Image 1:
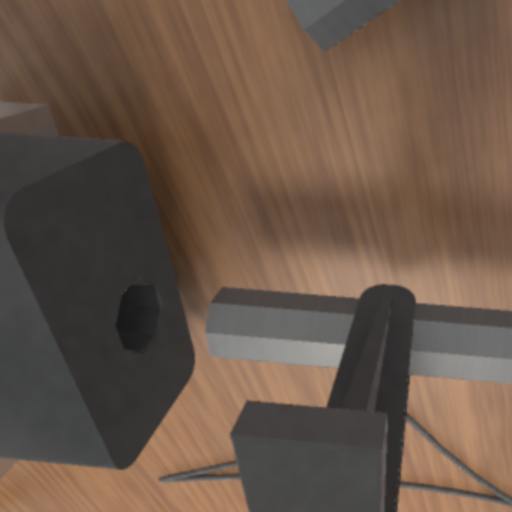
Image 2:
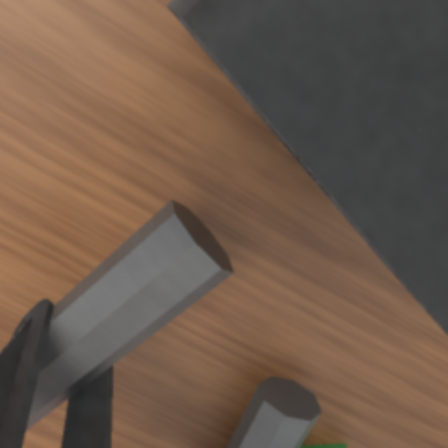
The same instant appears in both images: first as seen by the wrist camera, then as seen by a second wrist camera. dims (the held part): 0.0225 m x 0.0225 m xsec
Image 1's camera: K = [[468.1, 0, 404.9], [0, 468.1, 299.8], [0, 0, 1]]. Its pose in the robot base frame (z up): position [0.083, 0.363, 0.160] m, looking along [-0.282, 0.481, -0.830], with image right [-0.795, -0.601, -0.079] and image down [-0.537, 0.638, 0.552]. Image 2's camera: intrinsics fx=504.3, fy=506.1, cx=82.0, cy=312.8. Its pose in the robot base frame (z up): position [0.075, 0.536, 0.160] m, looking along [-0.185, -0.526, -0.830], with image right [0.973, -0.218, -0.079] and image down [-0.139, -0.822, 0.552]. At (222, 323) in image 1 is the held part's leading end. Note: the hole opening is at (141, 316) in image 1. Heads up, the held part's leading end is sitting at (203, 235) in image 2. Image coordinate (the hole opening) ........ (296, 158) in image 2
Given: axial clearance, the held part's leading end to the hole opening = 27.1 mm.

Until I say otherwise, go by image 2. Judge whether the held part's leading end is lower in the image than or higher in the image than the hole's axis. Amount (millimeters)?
0 mm
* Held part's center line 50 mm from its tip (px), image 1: (373, 336)
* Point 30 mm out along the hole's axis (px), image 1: (230, 323)
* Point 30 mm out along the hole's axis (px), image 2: (194, 243)
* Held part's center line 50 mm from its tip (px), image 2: (70, 345)
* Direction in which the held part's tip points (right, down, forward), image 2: [0.68, -0.58, -0.45]
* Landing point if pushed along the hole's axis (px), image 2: (296, 158)
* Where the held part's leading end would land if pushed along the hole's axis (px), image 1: (141, 316)
